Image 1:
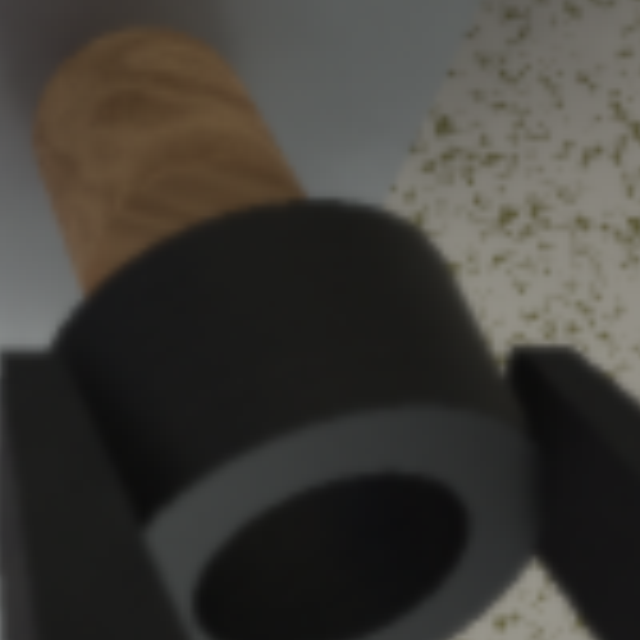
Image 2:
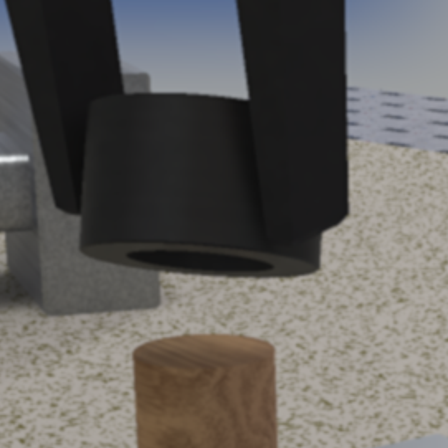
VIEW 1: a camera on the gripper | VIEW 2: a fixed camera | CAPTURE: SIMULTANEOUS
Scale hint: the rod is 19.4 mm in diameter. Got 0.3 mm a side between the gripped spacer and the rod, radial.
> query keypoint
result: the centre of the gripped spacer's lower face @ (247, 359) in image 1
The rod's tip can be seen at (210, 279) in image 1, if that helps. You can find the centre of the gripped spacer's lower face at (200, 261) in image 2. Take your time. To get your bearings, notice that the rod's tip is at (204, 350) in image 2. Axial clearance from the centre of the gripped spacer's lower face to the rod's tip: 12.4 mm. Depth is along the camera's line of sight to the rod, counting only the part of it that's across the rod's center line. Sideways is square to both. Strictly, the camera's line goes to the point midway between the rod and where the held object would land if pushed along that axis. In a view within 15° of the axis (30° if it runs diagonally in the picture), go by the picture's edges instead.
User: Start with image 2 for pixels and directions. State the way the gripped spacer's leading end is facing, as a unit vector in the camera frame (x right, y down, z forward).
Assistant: [-0.06, 1.00, -0.02]
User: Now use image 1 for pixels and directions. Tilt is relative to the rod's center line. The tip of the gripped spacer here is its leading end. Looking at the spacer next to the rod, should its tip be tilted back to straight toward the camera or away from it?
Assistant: Its tip should be tilted back away from the camera.
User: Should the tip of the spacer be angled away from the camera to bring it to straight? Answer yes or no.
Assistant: yes
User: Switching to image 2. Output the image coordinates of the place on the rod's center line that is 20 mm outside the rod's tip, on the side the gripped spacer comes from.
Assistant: (198, 205)
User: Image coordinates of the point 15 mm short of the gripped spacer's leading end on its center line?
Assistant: (207, 151)
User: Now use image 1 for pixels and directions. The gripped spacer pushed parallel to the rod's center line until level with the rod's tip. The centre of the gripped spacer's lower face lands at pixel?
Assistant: (211, 281)
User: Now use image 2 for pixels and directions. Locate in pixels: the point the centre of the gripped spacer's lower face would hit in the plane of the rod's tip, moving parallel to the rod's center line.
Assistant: (203, 350)
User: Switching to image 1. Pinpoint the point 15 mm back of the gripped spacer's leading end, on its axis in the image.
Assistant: (312, 519)
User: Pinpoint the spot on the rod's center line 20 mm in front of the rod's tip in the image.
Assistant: (269, 411)
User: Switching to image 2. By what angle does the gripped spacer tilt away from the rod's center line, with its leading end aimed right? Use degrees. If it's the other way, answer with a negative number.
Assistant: -6
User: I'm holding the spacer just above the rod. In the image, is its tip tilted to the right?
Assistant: No
